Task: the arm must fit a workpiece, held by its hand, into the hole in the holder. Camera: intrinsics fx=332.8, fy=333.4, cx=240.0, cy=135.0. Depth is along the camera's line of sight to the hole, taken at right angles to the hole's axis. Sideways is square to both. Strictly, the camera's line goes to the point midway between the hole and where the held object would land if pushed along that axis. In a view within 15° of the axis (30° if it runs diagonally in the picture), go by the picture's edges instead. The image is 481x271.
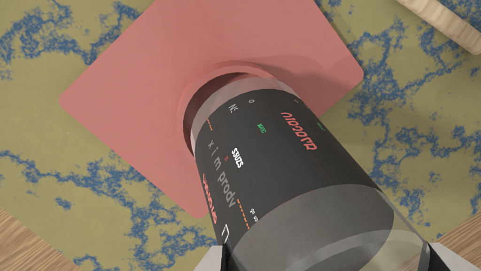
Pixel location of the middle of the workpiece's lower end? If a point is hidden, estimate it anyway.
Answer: (248, 129)

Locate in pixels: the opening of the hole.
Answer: (237, 126)

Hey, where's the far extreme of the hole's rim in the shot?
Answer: (258, 170)

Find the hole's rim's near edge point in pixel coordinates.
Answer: (214, 77)

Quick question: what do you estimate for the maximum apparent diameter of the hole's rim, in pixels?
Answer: 108 px

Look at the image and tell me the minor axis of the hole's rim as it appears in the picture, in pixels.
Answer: 101 px

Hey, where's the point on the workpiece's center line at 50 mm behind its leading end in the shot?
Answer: (282, 192)

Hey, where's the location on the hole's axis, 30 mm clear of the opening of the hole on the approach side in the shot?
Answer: (245, 145)

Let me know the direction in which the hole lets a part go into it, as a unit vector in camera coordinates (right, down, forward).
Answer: [-0.14, -0.34, 0.93]

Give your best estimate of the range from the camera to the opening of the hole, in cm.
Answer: 20.1 cm

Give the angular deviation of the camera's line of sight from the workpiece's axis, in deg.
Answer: 38 degrees

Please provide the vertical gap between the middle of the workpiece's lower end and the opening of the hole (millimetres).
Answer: 18.5 mm

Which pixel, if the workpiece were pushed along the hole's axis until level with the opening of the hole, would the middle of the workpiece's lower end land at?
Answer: (243, 119)

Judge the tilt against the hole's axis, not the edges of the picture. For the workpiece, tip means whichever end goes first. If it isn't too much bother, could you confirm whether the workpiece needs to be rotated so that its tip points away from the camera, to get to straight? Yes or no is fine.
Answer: Yes

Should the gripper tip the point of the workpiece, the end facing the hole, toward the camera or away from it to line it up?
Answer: Away from it

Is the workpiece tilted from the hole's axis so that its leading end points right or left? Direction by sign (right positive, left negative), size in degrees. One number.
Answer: -1

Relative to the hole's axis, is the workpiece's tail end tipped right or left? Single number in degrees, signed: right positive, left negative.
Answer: 1

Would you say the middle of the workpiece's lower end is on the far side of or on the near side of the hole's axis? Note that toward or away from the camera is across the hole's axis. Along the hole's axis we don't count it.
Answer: Near side

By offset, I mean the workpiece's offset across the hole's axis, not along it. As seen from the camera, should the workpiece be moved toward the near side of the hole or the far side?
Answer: far

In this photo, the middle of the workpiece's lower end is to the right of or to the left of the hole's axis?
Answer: Right

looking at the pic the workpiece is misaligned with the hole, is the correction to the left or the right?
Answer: to the left

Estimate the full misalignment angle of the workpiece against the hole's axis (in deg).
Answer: 17 degrees
